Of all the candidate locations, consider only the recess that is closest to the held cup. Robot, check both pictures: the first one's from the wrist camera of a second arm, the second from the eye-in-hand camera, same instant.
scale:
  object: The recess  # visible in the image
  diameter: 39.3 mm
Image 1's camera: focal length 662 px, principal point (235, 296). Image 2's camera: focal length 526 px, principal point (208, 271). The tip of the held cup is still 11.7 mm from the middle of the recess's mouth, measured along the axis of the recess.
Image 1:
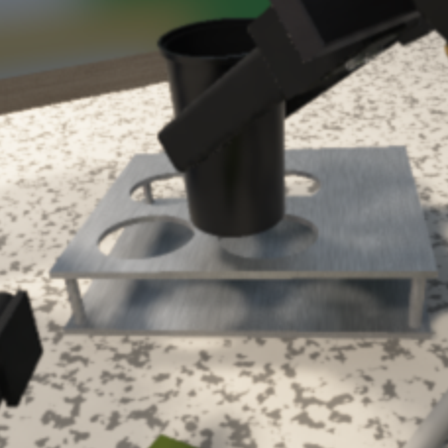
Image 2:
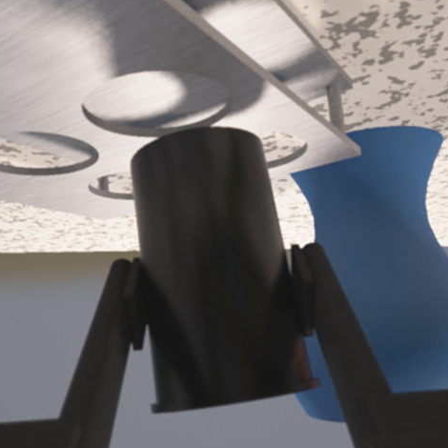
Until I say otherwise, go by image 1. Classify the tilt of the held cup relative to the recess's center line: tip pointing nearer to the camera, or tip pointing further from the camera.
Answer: Further

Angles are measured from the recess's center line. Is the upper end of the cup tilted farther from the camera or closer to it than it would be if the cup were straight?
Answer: closer

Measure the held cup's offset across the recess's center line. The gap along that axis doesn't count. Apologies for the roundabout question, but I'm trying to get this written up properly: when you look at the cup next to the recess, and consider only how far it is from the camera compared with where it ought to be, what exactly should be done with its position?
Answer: Move it farther from the camera

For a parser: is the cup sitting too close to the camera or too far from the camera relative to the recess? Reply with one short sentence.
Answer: It is too close to the camera.

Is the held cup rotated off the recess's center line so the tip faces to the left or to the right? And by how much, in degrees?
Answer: 0°

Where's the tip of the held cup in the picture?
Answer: (237, 211)

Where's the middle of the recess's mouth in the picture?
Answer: (268, 234)

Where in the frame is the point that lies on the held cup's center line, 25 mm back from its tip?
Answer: (232, 150)

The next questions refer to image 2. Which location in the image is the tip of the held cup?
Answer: (196, 158)

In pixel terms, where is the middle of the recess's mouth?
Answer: (158, 109)

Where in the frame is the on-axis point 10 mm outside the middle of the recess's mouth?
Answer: (160, 145)

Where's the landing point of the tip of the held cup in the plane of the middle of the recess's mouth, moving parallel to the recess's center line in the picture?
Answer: (193, 117)

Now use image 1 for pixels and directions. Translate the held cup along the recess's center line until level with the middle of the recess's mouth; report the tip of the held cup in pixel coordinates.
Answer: (239, 239)
